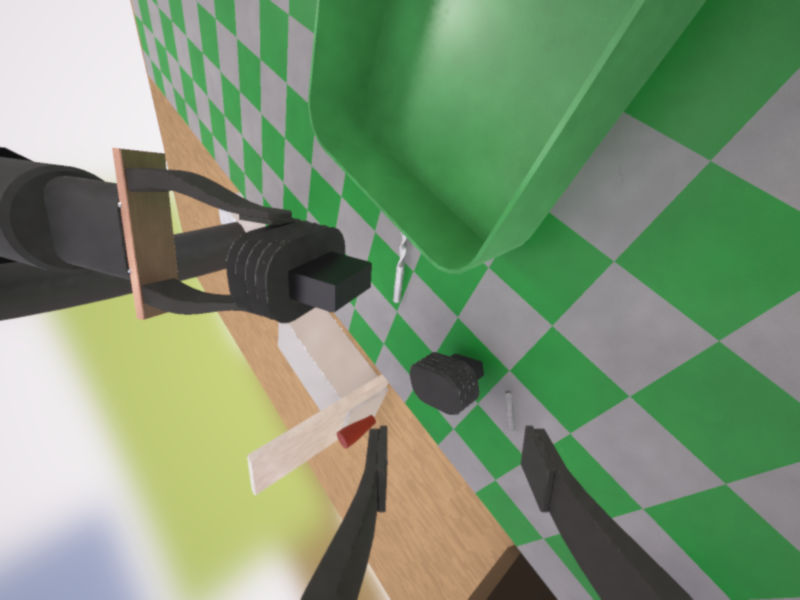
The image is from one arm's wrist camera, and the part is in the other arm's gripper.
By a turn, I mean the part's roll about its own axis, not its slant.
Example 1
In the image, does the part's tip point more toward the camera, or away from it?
toward
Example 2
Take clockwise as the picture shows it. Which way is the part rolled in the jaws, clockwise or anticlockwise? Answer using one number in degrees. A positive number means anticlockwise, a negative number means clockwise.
8.3
